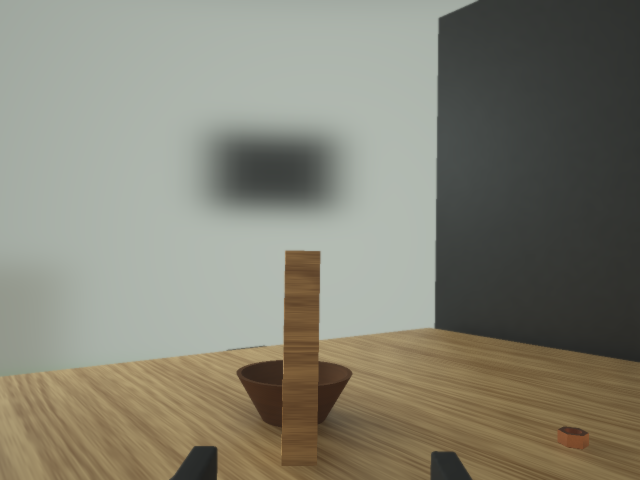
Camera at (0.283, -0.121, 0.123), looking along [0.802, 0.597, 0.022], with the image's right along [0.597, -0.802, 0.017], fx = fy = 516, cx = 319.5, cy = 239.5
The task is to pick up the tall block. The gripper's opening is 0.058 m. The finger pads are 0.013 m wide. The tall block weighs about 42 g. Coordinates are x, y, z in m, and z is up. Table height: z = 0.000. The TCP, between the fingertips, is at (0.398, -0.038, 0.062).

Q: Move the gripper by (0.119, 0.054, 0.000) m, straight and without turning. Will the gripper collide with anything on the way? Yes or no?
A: No

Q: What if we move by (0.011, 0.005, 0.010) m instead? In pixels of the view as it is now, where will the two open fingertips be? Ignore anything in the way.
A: (235, 422) and (431, 426)

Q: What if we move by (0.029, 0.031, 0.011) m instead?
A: (220, 392) and (384, 395)
